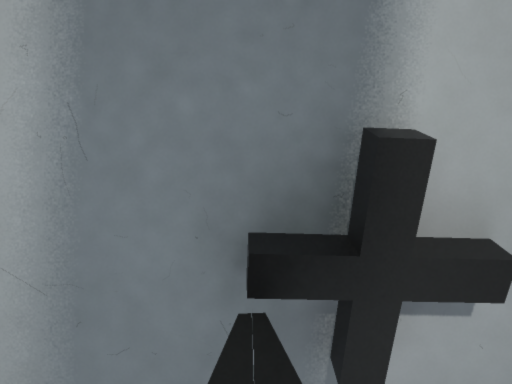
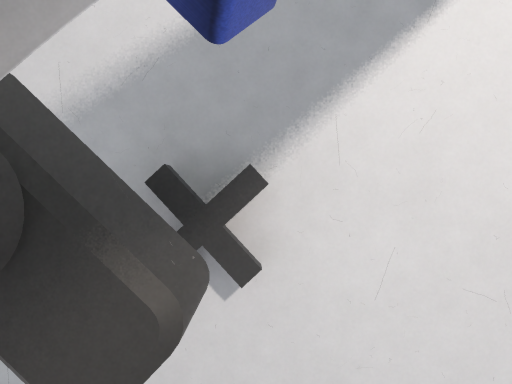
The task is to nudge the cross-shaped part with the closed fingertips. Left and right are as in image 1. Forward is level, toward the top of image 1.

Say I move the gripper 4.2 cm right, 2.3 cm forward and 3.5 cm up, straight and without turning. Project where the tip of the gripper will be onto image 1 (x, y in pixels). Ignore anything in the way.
[424, 334]

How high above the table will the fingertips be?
4.3 cm

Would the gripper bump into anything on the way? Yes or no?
No

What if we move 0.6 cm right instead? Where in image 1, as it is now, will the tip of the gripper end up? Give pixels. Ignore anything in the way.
[270, 318]
